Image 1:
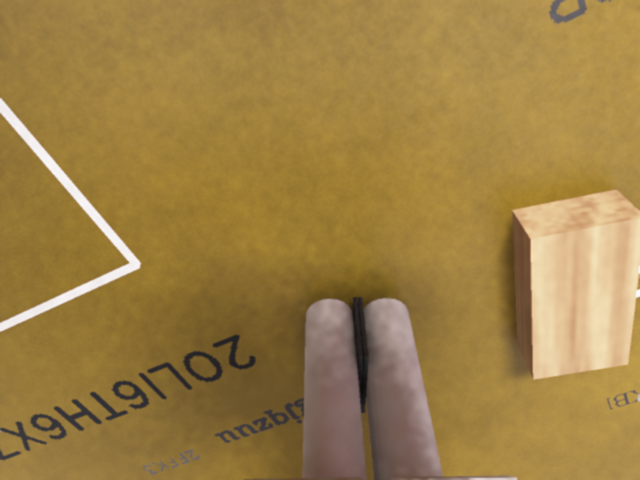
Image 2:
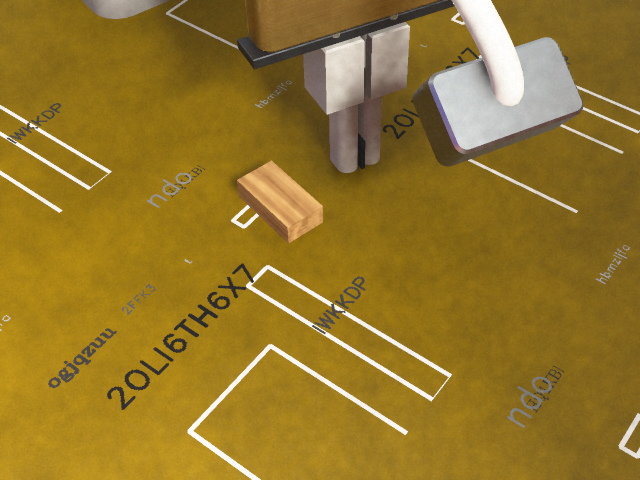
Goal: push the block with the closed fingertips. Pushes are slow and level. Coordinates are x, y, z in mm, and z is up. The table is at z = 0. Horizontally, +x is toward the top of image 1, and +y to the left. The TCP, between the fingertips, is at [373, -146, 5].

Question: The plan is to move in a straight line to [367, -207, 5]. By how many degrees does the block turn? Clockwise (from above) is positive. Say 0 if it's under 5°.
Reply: -50
